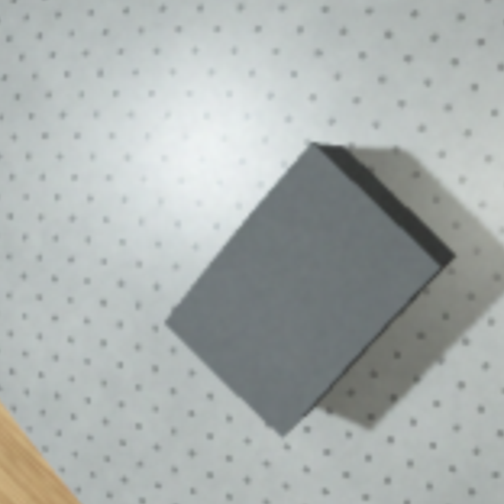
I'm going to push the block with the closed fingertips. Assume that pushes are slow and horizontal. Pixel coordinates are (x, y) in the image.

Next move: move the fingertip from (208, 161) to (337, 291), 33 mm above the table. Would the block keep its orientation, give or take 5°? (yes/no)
no
